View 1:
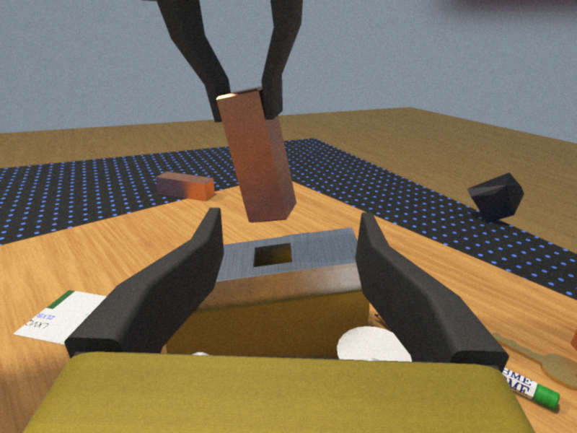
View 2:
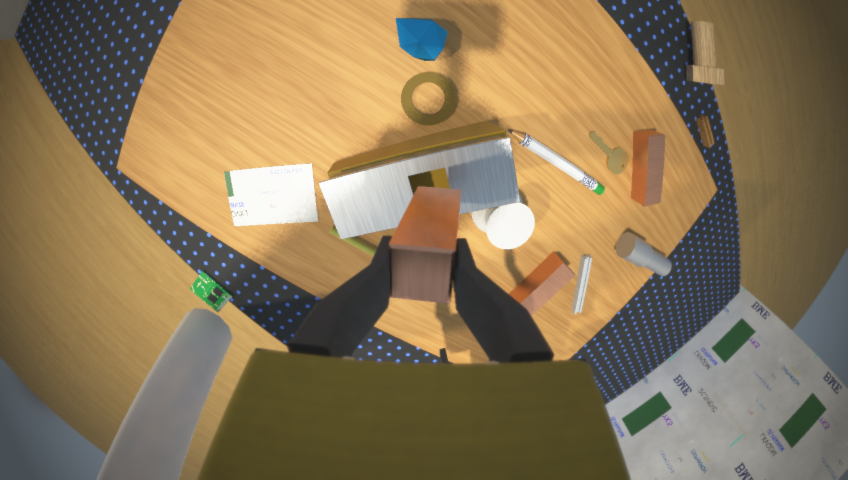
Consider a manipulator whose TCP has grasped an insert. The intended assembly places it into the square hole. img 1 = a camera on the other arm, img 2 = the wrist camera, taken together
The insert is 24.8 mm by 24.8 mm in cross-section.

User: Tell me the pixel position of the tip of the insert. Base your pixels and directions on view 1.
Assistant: (273, 214)
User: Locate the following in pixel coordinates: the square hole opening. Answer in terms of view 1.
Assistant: (272, 254)
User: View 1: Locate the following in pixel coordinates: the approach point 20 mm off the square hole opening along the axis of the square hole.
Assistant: (267, 228)
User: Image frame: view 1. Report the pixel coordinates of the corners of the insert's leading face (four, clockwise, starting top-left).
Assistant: (262, 208), (294, 205), (286, 219), (251, 222)
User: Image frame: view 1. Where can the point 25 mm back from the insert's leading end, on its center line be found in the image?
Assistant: (265, 176)
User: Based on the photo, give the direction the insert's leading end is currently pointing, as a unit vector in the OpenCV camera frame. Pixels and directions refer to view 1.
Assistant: [0.20, 0.91, 0.36]
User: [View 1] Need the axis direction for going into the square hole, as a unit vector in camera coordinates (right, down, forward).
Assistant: [0.13, 0.90, 0.42]
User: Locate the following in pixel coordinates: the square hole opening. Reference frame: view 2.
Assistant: (430, 189)
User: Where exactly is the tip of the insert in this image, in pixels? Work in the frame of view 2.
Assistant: (438, 207)
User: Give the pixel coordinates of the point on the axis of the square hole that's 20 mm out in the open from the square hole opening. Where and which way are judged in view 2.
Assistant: (429, 200)
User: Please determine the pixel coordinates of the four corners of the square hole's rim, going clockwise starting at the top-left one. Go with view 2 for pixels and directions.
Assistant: (407, 175), (445, 167), (453, 202), (417, 210)
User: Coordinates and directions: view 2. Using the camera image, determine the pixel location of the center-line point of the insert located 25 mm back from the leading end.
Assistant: (434, 224)
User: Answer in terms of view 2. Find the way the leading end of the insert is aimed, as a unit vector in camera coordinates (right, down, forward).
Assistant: [0.13, -0.44, 0.89]
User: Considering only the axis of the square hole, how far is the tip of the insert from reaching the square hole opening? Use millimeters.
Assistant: 30.0 mm
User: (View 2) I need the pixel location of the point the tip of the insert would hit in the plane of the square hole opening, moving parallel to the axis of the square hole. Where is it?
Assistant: (439, 189)
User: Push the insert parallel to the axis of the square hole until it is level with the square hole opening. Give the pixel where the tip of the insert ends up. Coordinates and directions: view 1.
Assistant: (280, 254)
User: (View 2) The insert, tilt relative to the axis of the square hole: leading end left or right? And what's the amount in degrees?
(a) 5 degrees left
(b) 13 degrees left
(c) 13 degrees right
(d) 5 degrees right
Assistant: d
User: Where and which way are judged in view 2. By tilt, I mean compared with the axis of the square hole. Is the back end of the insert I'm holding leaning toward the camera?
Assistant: Yes.
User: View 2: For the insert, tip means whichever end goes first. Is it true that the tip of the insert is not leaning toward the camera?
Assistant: Yes
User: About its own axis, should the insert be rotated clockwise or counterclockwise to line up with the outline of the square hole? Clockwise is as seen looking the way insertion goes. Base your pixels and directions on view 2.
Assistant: counterclockwise
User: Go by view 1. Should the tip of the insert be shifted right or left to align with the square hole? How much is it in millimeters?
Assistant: 5.3 mm left
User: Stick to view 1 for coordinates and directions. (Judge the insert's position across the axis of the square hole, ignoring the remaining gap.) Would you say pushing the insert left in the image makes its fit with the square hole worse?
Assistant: No
